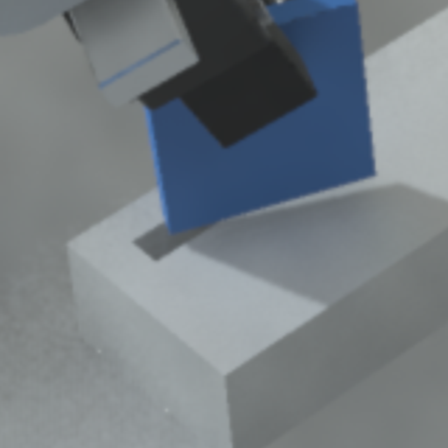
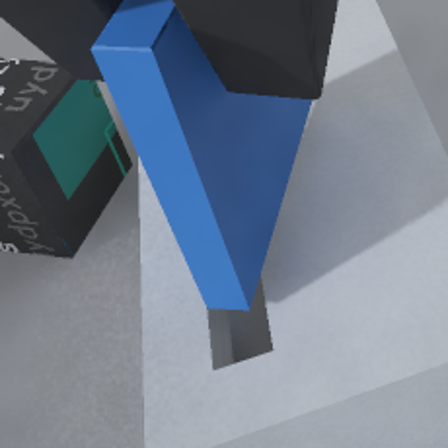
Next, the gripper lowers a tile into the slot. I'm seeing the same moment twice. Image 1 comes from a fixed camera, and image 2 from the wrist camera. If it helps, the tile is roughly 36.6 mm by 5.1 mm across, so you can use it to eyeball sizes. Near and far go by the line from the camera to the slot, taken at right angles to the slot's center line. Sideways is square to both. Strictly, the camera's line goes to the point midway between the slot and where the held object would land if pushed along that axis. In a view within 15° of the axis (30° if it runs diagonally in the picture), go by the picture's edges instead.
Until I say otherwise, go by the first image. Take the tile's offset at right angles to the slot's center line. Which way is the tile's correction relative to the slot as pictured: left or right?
Left
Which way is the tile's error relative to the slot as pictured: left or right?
Right
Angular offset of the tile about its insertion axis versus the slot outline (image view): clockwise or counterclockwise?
clockwise
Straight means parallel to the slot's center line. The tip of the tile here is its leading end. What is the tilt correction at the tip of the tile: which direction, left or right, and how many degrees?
Left, 2°
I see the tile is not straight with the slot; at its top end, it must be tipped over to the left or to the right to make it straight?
It must be tipped to the right.
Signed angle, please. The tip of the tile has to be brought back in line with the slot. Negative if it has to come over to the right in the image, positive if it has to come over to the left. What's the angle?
2°
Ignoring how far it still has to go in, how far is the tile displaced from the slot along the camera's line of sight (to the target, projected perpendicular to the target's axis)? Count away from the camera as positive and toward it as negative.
-3 mm
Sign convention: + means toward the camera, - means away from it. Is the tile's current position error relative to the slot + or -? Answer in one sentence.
The error is +.
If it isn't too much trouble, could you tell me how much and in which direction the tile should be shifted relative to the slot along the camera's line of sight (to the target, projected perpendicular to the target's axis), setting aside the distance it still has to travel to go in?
3 mm away from the camera
